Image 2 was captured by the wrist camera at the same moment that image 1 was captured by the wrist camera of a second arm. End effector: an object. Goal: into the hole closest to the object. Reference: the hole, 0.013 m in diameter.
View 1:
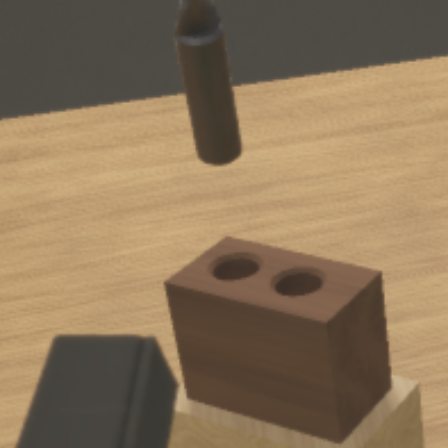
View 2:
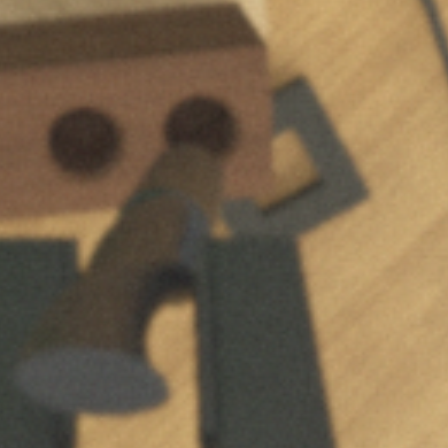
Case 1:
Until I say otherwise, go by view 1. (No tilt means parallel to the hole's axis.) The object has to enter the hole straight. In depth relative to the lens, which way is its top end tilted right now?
Toward the lens

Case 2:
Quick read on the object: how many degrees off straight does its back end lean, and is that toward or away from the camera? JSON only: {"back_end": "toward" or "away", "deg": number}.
{"back_end": "toward", "deg": 14.6}

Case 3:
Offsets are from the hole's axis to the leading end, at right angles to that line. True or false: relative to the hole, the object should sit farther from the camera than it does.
True

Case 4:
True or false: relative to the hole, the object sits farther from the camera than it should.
False
